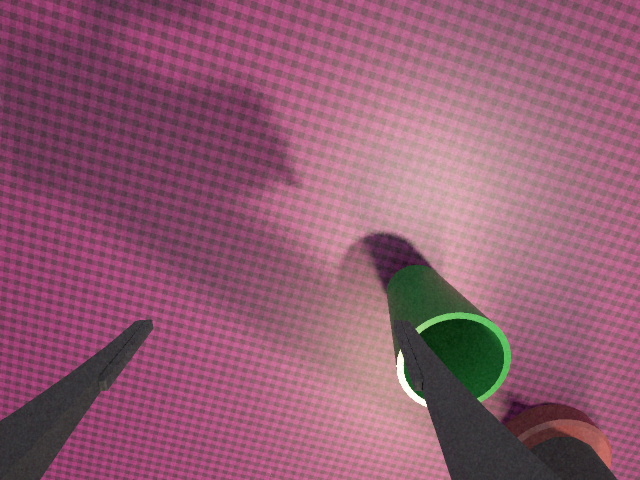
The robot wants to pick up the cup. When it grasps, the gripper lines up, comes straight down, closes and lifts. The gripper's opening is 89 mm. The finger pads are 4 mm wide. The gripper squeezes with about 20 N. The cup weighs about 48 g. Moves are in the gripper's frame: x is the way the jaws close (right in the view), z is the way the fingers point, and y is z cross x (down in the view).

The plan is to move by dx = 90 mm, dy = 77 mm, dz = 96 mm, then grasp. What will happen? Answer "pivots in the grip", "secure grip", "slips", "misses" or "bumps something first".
slips

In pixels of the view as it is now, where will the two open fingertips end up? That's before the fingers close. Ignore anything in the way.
[362, 356] and [498, 356]

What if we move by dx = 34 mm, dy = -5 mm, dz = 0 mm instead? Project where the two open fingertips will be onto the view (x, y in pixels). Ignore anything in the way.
[244, 312] and [485, 312]

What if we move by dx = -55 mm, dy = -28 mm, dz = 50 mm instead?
[68, 216] and [260, 217]

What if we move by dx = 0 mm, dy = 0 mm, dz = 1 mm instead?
[154, 322] and [392, 322]

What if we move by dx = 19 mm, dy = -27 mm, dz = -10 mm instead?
[189, 264] and [460, 265]
